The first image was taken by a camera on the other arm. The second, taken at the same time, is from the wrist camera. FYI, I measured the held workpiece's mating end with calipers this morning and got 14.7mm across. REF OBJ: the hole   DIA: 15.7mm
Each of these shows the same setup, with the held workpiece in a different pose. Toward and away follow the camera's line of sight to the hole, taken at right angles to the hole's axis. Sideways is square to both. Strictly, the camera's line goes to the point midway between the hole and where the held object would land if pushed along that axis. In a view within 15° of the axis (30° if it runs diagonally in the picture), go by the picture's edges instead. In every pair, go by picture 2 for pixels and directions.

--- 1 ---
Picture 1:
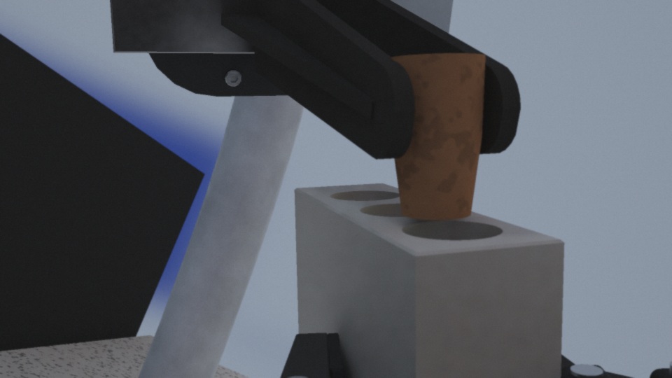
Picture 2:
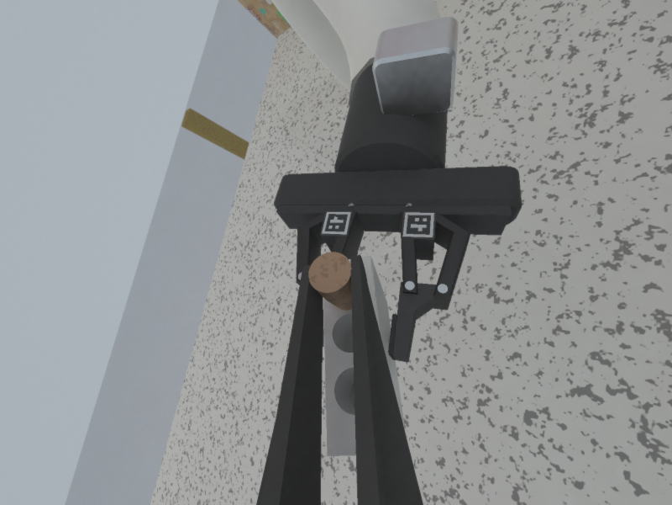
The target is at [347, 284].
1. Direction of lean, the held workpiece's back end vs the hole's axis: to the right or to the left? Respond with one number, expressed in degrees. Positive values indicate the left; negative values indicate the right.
0.0
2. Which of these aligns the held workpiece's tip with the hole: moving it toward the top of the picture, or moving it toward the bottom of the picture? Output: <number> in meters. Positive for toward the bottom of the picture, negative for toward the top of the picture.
-0.0065
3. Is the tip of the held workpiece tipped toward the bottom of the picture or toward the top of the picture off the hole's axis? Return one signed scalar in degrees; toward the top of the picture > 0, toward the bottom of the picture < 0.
0.0

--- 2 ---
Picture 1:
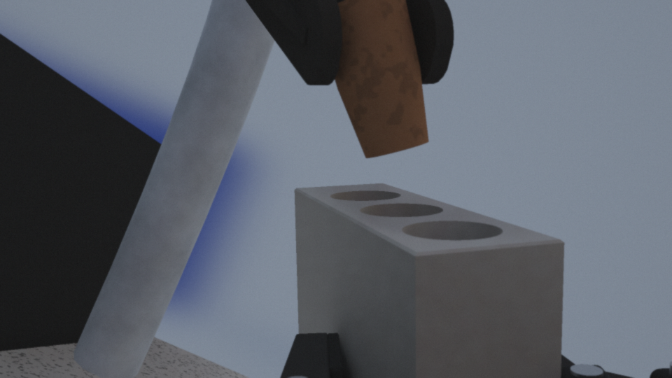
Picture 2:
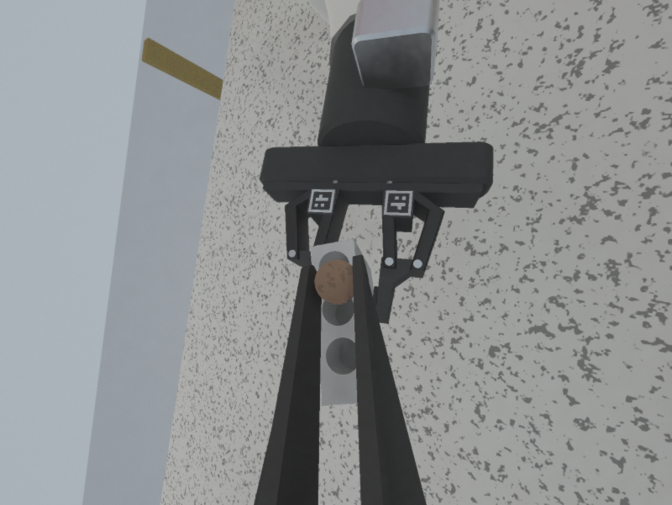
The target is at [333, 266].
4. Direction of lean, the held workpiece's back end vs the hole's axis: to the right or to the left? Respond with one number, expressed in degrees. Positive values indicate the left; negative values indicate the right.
-13.3
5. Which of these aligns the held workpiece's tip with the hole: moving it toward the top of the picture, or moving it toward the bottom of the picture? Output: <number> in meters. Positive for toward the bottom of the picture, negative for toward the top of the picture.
-0.0140
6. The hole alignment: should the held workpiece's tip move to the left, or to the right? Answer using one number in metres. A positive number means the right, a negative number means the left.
-0.0048
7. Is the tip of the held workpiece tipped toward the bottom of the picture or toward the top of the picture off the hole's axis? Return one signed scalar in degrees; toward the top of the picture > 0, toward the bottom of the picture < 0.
4.1

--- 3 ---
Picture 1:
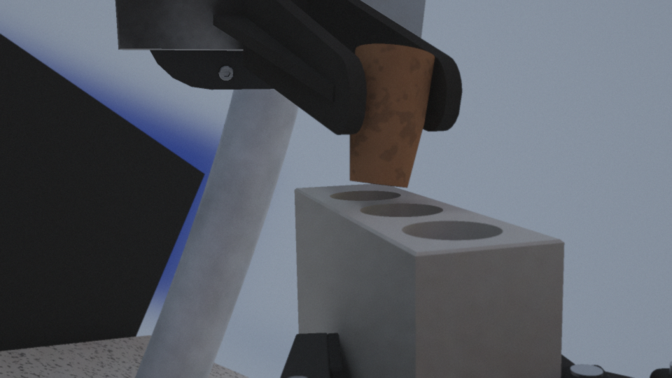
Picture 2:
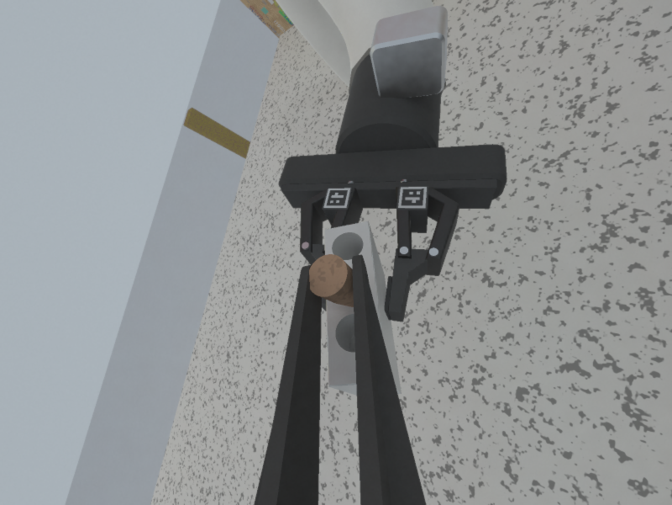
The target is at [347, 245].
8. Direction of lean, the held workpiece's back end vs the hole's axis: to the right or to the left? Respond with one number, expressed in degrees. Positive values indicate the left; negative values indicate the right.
11.0
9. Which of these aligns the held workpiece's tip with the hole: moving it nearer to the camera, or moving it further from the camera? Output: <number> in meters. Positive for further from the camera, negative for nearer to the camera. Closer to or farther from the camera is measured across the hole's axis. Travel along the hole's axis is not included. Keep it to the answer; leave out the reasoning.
0.0261
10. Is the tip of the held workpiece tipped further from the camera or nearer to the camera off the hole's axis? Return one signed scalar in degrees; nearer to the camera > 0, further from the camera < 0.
-0.8

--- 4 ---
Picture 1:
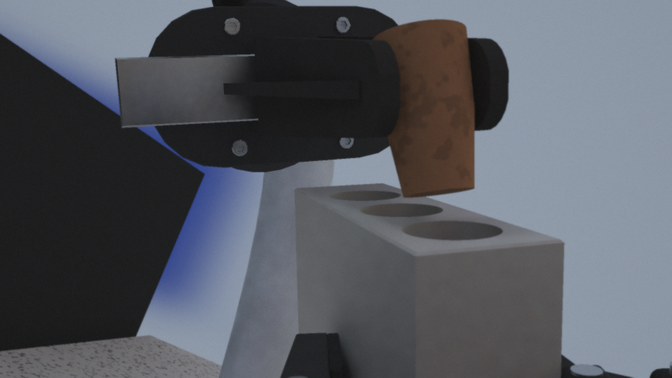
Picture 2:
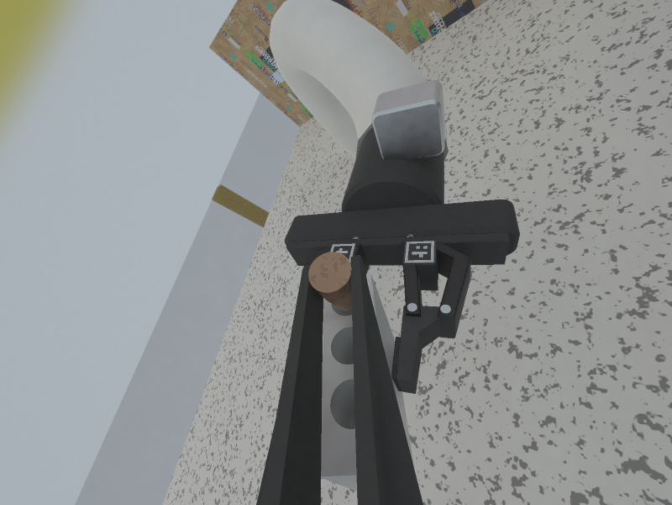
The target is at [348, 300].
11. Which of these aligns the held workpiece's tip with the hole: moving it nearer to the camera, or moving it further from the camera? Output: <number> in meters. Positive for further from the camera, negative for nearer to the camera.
0.0027
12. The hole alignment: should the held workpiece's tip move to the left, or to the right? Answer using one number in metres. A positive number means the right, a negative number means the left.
-0.0001
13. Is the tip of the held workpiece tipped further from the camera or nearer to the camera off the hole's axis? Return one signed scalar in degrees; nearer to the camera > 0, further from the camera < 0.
-13.6
